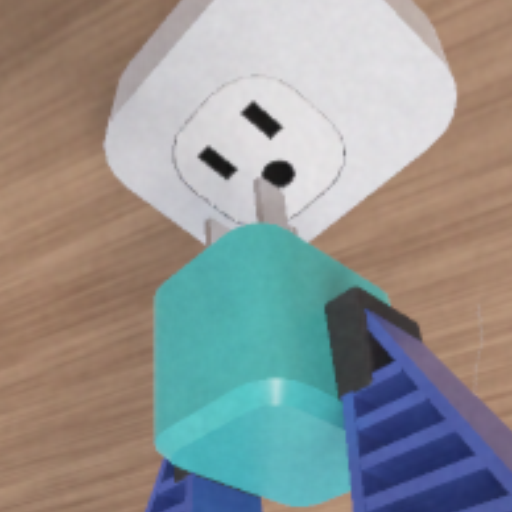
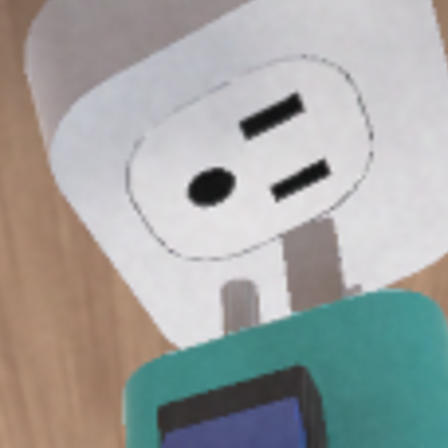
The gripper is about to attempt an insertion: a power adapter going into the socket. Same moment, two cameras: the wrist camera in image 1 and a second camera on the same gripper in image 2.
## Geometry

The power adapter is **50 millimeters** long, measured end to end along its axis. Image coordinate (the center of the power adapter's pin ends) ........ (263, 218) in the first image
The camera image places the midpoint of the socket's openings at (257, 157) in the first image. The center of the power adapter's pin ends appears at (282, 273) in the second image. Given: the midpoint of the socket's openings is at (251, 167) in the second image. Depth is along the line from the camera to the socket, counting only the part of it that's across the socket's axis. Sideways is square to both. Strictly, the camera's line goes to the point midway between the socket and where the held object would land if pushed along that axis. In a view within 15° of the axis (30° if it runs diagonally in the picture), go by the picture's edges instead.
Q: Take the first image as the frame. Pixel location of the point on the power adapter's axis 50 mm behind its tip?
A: (289, 461)
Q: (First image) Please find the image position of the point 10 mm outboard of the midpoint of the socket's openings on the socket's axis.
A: (258, 185)
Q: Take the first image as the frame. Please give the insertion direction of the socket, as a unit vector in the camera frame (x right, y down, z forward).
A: [0.09, -0.74, 0.67]
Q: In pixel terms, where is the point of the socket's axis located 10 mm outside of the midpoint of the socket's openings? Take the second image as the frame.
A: (271, 218)
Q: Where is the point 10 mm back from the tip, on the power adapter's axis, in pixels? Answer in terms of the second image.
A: (290, 333)
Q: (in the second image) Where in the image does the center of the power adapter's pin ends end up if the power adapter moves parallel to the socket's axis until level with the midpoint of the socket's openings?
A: (242, 171)
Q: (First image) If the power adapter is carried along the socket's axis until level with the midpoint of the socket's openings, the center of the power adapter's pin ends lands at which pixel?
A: (262, 161)
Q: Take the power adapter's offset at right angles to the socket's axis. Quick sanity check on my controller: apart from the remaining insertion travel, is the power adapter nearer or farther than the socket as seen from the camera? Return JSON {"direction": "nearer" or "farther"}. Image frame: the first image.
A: {"direction": "farther"}
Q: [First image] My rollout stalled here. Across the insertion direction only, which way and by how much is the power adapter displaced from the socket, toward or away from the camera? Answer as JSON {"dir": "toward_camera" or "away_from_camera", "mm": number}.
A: {"dir": "away_from_camera", "mm": 0.9}
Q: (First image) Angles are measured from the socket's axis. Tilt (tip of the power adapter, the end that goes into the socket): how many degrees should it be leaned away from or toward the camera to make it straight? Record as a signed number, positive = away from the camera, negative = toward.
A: 10°
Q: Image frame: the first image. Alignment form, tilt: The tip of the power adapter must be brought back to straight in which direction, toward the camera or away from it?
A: The tip must be brought back 10° away from the camera.
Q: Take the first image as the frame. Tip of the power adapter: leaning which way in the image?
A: Left
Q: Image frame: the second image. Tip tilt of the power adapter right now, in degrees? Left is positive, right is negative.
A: -10°
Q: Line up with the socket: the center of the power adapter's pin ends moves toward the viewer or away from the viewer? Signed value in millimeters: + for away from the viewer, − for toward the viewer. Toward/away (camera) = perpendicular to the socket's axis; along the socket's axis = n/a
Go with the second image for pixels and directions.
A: 0.0
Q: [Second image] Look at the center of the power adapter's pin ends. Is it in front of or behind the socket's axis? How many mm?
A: 0.0 mm
